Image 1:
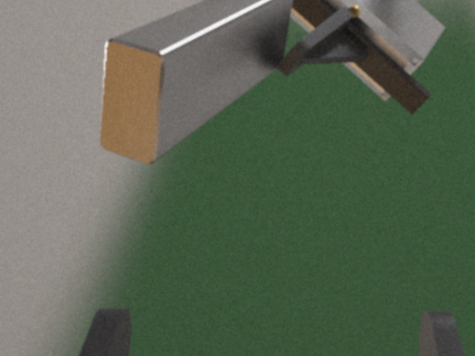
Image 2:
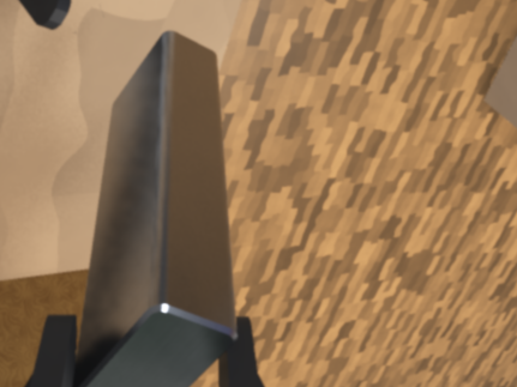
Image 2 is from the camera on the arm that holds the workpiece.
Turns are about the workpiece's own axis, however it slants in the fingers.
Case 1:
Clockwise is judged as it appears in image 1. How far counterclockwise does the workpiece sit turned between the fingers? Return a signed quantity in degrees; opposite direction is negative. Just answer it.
28.2
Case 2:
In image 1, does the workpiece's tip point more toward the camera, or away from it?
toward
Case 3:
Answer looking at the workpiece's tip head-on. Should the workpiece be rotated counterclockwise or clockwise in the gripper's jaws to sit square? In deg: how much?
28.2° clockwise
